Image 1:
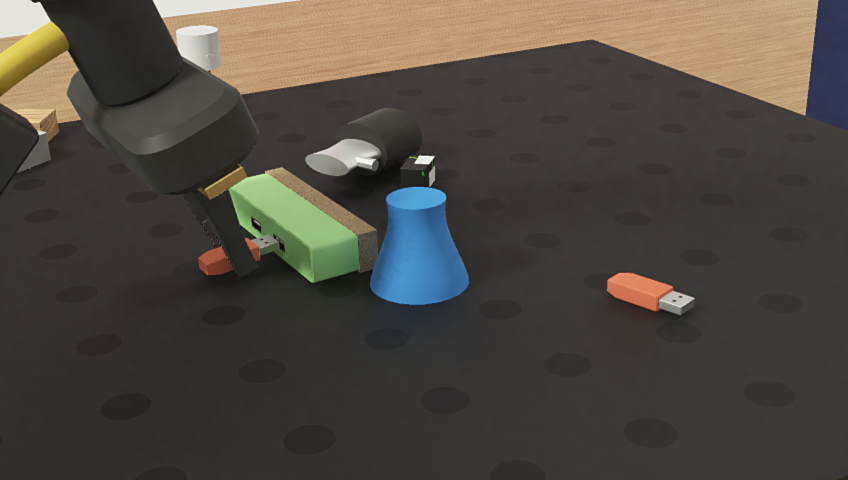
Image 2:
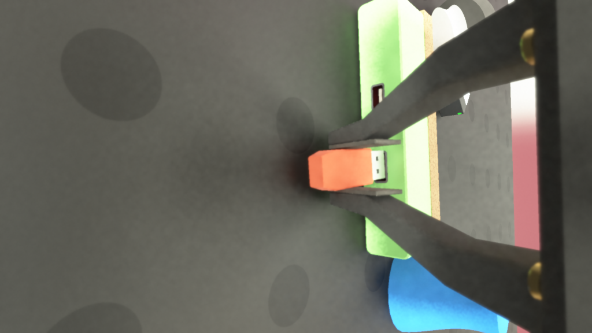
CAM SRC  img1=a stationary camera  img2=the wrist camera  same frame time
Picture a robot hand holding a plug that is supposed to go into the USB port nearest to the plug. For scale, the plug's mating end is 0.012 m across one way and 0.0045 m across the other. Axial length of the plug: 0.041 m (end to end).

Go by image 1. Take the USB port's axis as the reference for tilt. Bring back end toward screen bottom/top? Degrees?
Toward screen top, 5°
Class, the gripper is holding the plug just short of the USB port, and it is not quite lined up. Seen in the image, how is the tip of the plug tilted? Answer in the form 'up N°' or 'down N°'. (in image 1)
up 5°
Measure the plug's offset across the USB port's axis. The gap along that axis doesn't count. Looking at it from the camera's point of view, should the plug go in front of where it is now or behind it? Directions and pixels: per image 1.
front
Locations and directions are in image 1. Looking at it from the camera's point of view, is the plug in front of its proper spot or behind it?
behind
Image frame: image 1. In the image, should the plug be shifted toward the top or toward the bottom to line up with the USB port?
Toward the bottom
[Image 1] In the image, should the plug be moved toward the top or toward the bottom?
Bottom
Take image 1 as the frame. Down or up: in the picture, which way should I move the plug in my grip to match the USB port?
down
